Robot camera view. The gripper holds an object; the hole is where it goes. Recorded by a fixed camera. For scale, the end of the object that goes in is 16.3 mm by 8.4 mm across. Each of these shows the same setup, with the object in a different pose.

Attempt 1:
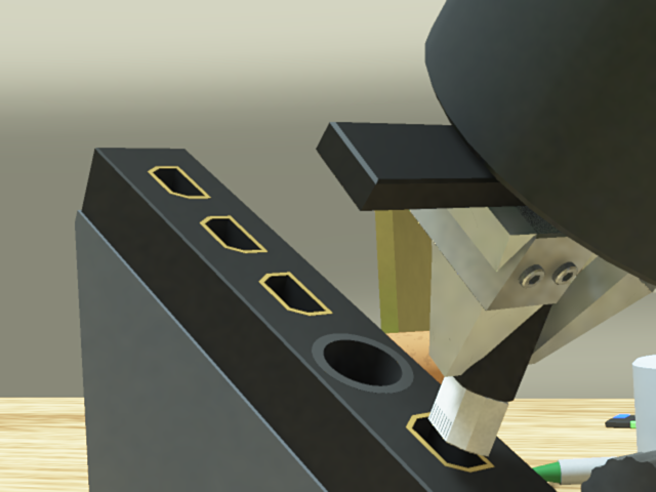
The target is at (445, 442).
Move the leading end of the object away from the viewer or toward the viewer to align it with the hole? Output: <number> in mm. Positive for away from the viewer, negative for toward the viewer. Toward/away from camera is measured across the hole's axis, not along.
+4.9
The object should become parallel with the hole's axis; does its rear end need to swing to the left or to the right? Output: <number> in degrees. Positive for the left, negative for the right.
+0.2
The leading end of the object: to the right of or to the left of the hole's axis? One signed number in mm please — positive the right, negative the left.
+1.4
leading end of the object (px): (455, 435)
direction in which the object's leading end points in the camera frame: [-0.34, 0.93, 0.16]

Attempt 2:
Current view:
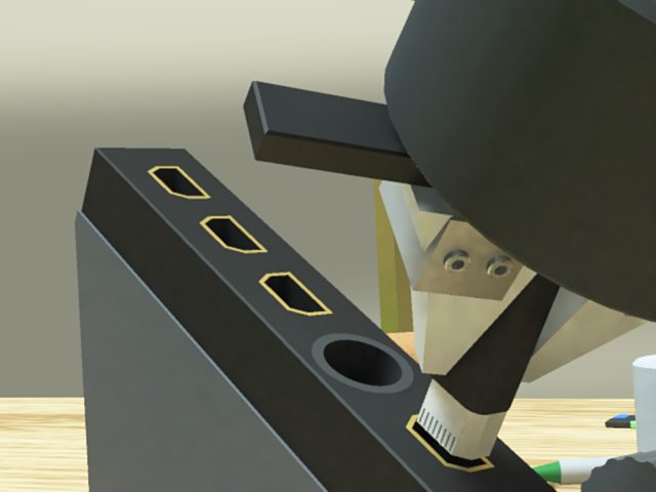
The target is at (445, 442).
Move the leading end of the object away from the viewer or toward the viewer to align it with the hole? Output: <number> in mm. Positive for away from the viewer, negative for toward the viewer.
+0.1
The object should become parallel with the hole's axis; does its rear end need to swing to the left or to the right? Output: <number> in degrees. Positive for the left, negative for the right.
0.0
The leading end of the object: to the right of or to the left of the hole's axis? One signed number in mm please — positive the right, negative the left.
+0.2
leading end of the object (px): (448, 435)
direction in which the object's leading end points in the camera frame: [-0.27, 0.87, 0.41]

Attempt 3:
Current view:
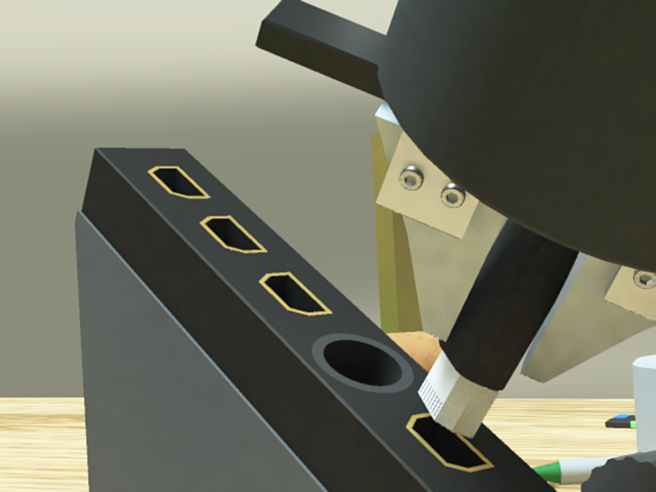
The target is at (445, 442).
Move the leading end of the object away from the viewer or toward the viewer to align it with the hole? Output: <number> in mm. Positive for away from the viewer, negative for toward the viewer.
-4.6
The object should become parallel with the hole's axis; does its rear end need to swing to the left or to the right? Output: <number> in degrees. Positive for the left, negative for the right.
+8.5
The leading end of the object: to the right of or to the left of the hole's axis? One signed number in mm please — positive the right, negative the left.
-2.7
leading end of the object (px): (442, 412)
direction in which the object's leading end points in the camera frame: [-0.45, 0.86, 0.25]

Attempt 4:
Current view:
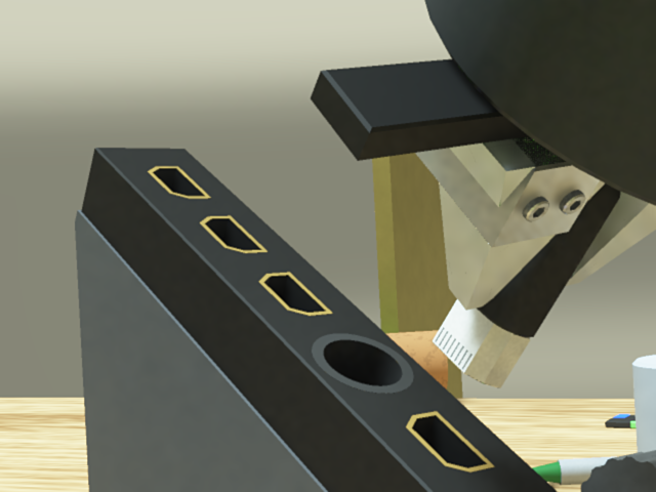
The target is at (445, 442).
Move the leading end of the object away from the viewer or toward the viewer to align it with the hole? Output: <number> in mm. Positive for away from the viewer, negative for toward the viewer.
+3.8
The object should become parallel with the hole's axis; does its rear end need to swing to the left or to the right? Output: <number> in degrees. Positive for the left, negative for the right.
+9.8
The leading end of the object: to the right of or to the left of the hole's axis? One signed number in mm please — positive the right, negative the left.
-2.6
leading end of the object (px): (462, 362)
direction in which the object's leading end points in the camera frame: [-0.48, 0.85, 0.22]

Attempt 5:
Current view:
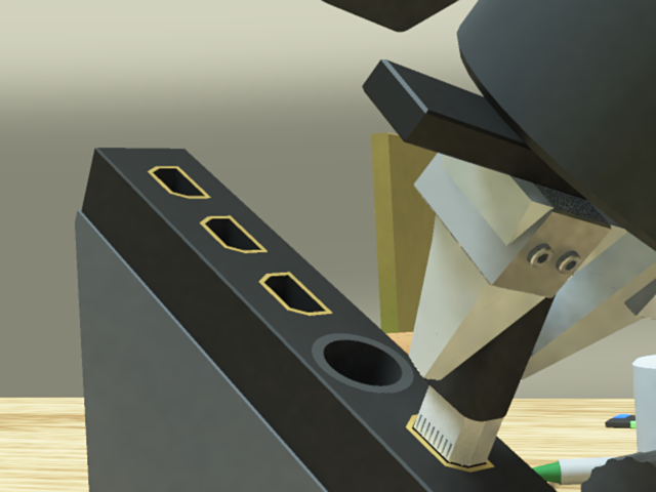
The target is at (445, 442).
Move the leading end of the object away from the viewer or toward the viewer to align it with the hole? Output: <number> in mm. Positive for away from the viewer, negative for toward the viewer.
0.0
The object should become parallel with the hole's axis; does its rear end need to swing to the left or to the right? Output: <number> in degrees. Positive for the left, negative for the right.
0.0
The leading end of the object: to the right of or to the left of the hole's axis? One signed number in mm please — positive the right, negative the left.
0.0
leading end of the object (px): (445, 441)
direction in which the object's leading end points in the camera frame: [-0.27, 0.87, 0.41]

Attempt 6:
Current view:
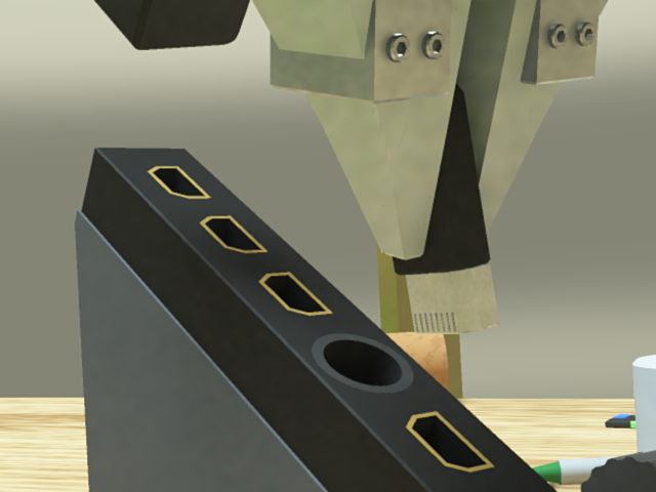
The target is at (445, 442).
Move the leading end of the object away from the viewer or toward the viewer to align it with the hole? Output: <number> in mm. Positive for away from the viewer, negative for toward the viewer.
+10.8
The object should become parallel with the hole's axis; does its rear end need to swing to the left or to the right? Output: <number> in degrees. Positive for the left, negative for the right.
-29.5
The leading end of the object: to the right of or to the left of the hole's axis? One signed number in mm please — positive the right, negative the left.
-6.5
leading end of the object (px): (452, 329)
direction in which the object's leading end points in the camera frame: [0.16, 0.98, 0.05]

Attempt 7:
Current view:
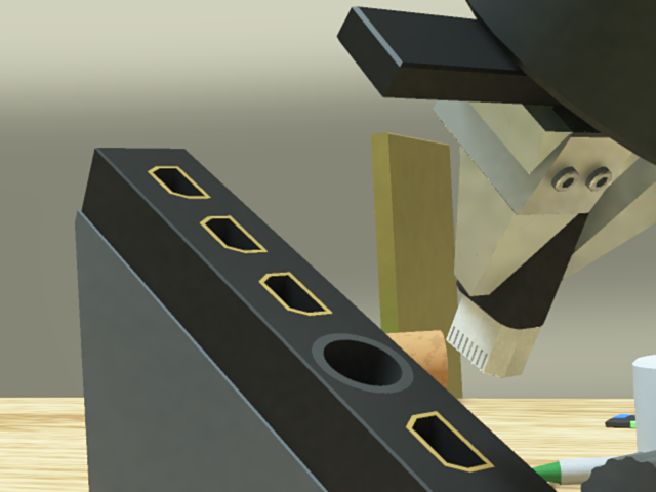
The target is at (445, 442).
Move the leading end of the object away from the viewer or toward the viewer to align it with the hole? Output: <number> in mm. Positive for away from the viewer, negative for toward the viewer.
0.0
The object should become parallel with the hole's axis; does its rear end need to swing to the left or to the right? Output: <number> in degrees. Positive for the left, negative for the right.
0.0
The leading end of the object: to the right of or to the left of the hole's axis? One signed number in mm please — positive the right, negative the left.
0.0
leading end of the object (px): (479, 354)
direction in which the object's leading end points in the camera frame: [-0.27, 0.87, 0.41]

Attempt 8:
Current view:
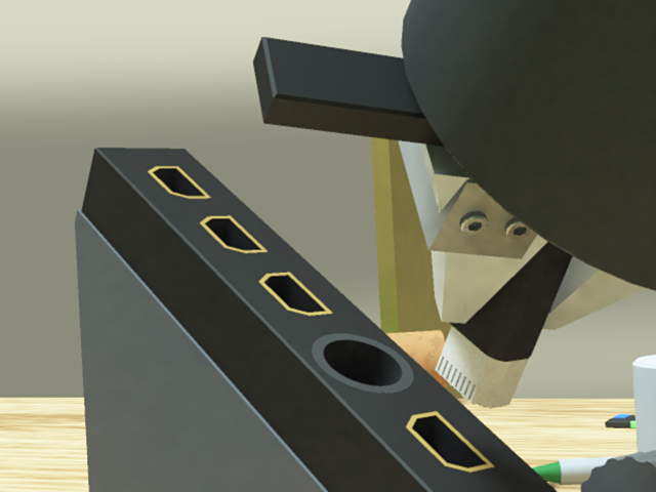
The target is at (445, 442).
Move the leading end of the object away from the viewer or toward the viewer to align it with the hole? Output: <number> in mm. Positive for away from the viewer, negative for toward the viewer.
+0.2
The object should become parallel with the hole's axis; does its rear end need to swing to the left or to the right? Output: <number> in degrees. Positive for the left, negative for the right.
+0.3
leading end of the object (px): (467, 384)
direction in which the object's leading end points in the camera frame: [-0.28, 0.87, 0.41]
